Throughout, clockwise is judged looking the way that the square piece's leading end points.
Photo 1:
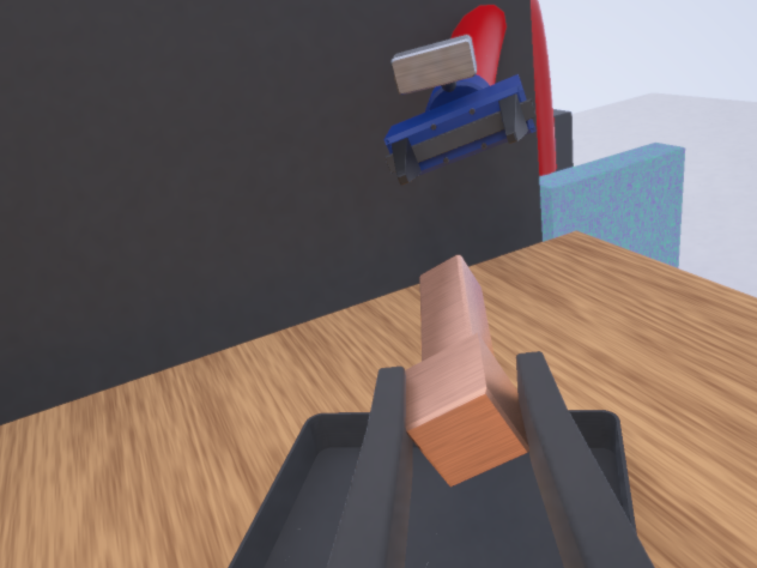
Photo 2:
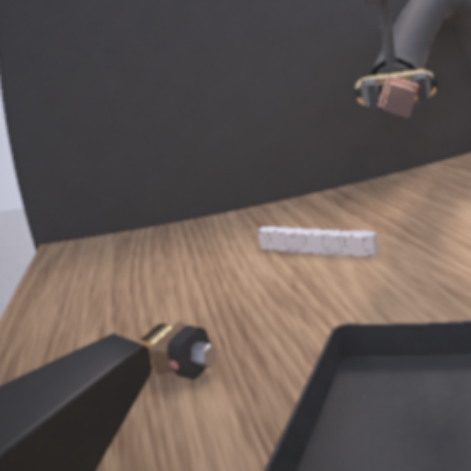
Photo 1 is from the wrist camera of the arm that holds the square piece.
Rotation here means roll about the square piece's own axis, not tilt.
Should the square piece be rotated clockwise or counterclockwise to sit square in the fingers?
clockwise
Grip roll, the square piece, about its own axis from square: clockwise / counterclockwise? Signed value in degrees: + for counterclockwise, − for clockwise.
+25
